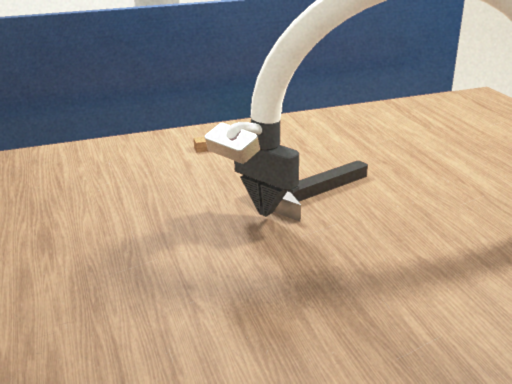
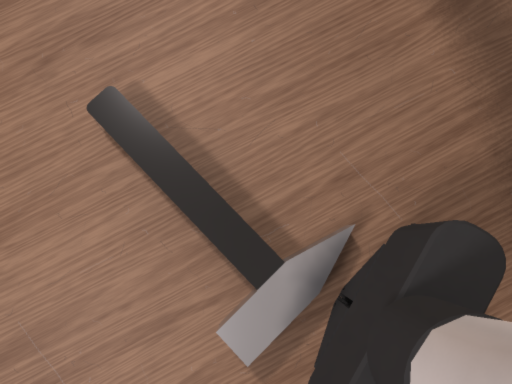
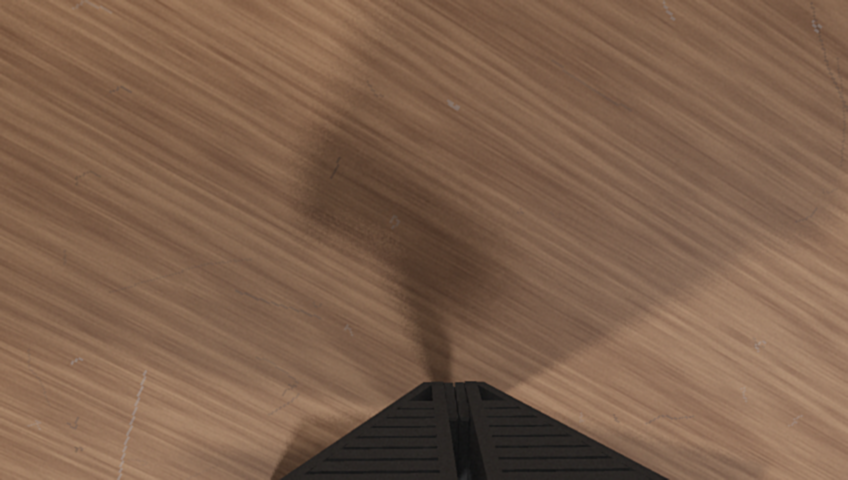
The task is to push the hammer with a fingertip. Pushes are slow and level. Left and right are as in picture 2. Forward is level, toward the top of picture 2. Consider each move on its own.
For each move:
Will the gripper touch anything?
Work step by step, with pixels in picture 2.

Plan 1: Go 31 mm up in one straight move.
Path of the gripper's tip: (348, 301) to (361, 310)
Height above the table: 9 mm to 40 mm
Nothing is in the way.
Answer: No.

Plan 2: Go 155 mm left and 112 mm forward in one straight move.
Path of the gripper's tip: (348, 301) to (133, 144)
Height above the table: 9 mm to 9 mm
After 15 mm, a finger hits the hammer at (318, 293).
Answer: Yes.

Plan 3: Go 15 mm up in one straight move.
Path of the gripper's tip: (348, 301) to (354, 305)
Height above the table: 9 mm to 25 mm
Nothing is in the way.
Answer: No.
